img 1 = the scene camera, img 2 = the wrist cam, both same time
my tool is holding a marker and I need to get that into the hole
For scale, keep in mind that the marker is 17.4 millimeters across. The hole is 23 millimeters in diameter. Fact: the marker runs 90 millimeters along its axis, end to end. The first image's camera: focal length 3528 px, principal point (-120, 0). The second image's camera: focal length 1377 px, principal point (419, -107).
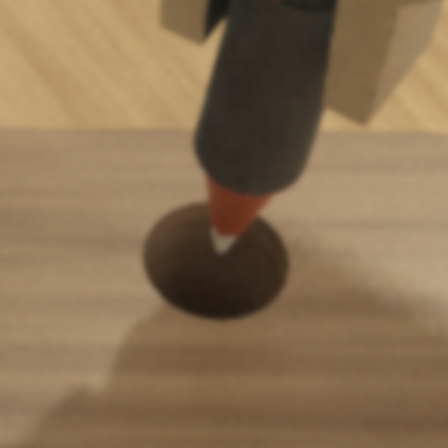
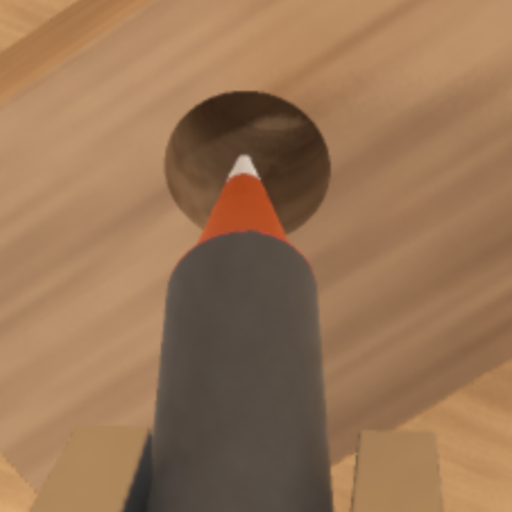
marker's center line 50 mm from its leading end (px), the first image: (272, 77)
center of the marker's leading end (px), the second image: (243, 161)

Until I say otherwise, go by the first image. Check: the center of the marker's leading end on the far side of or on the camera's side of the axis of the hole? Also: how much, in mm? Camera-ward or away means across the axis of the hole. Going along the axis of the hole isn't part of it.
far side, 1.6 mm
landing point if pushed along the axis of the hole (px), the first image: (219, 251)
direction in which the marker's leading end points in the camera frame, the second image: [-0.11, -0.33, 0.94]
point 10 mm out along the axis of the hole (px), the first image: (221, 221)
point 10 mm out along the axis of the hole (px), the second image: (238, 202)
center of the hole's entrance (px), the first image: (215, 259)

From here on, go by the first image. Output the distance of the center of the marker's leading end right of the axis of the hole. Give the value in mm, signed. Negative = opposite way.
0.4
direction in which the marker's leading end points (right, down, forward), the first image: [-0.07, 0.55, 0.83]

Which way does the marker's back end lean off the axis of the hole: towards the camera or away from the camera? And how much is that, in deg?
towards, 6°
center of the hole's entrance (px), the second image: (247, 167)
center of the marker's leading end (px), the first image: (220, 247)
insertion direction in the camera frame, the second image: [-0.01, -0.26, 0.96]
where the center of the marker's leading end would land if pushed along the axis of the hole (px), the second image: (244, 156)

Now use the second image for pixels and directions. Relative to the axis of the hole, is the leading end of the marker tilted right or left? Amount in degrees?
left, 7°

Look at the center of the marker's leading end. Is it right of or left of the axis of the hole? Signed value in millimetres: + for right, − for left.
-0.7

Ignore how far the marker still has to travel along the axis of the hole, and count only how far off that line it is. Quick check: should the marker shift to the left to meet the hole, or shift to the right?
It should shift to the right.
